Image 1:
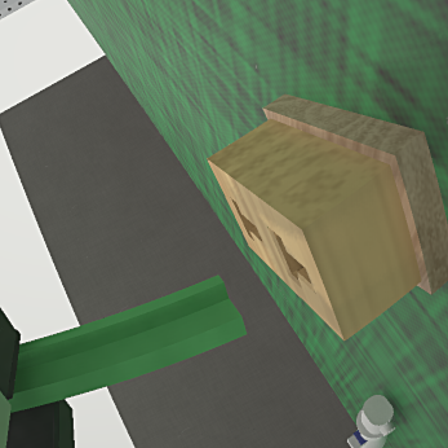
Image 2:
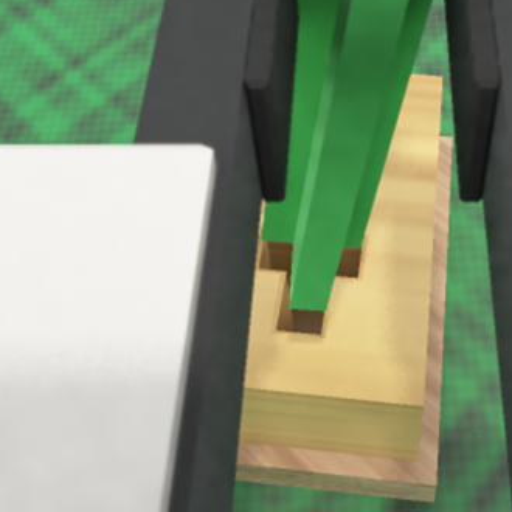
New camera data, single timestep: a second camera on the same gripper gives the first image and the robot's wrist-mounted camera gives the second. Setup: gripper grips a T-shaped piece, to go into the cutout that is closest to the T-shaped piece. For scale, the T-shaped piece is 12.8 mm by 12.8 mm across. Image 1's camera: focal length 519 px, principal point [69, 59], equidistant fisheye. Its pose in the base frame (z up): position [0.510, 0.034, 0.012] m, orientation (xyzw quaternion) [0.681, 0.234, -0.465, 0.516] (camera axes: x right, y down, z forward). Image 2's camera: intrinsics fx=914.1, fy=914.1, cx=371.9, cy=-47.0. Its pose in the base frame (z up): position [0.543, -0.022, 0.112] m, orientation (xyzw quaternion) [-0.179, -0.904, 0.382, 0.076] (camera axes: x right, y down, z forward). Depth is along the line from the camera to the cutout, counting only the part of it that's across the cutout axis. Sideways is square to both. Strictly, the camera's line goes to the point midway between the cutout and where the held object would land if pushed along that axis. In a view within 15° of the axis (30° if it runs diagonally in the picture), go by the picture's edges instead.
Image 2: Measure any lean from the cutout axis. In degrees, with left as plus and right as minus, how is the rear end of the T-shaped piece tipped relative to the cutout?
-9°
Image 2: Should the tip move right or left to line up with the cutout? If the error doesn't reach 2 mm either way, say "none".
none
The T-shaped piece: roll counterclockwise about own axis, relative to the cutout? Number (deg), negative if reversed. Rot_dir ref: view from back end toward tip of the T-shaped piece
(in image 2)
6
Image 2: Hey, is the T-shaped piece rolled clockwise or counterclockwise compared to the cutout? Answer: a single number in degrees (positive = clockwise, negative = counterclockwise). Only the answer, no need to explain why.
-6
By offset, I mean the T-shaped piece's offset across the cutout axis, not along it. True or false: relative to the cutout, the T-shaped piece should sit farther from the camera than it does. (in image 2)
True
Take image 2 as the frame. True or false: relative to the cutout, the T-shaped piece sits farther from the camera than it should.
False
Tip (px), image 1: [234, 311]
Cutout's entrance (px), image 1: [293, 265]
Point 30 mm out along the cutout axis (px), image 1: [175, 337]
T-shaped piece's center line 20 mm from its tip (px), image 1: [143, 347]
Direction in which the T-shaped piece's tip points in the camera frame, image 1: [0.94, -0.34, 0.01]
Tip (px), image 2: [310, 260]
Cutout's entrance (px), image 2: [306, 280]
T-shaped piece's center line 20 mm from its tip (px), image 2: [329, 171]
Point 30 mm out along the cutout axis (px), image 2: [293, 163]
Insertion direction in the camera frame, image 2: [0.00, 0.72, 0.70]
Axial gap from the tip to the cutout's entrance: 16.5 mm
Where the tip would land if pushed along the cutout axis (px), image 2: [315, 318]
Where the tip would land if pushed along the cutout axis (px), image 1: [301, 268]
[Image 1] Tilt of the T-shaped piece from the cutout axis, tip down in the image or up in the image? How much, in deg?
8 degrees down
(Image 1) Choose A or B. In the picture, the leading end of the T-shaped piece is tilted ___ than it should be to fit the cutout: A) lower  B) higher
A
